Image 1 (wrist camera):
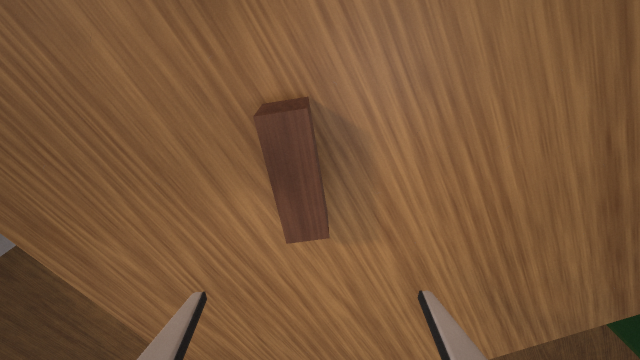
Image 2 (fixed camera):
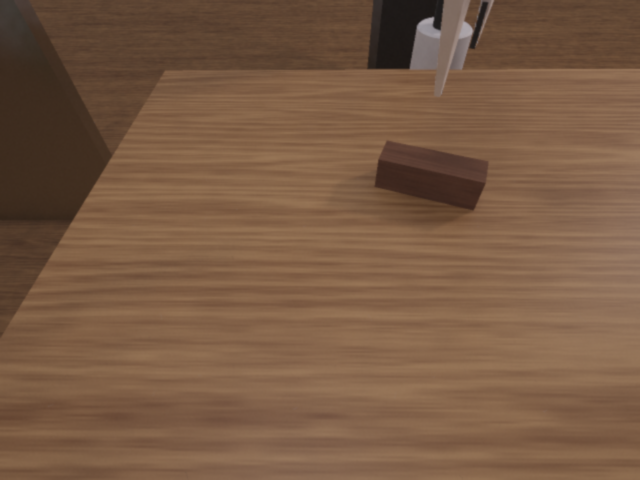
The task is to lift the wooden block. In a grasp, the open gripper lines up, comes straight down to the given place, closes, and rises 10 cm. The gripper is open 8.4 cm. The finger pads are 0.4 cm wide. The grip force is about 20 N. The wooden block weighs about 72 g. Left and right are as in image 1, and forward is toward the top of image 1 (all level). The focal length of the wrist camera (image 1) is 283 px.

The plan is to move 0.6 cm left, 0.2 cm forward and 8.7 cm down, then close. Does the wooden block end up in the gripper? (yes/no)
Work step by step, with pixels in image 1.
Open fingertips: [240, 185] and [366, 185]
Their height above the table: 4.1 cm
Way in: clear.
Between the pads: nothing. They close 0.6 cm short of it.
Answer: no
